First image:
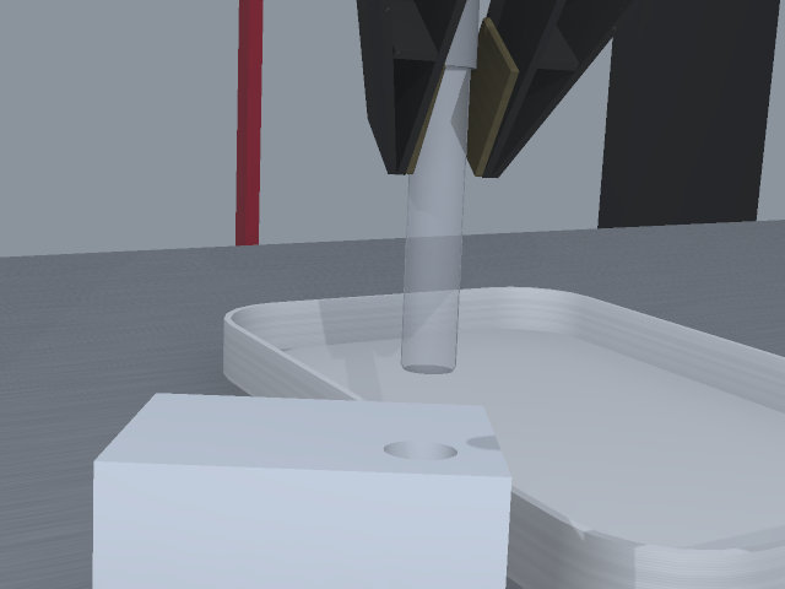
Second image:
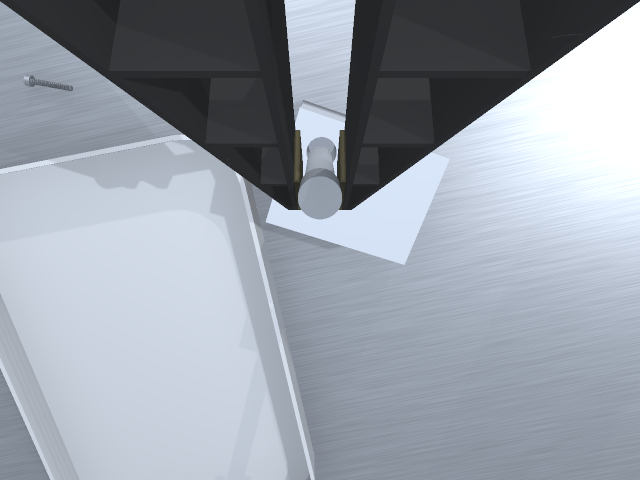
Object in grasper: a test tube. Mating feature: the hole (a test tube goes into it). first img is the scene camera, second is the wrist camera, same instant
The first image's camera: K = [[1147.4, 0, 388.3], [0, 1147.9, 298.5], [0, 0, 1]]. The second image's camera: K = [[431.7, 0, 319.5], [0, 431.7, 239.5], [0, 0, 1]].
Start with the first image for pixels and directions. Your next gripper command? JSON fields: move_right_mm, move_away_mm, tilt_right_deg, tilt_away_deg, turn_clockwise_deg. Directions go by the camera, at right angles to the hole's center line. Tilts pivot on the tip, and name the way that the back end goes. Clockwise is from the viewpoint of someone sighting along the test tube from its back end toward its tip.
{"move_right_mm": -0.7, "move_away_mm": -0.4, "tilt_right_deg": 0, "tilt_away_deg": 0, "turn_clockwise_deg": 0}
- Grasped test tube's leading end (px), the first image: (428, 369)
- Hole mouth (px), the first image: (420, 450)
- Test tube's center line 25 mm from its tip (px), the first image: (434, 234)
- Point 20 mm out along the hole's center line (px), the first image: (425, 344)
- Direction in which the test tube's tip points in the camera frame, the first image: [-0.04, 0.99, 0.13]
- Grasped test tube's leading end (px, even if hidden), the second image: (319, 158)
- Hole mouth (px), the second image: (321, 152)
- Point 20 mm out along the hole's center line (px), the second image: (321, 159)
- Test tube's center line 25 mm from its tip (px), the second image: (319, 169)
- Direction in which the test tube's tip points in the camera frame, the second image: [0.00, -0.34, 0.94]
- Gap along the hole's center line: 15.4 mm
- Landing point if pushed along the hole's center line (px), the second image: (319, 152)
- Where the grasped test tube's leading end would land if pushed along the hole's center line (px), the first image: (424, 450)
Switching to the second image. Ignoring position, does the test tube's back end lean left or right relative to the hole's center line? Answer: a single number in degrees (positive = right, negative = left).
0
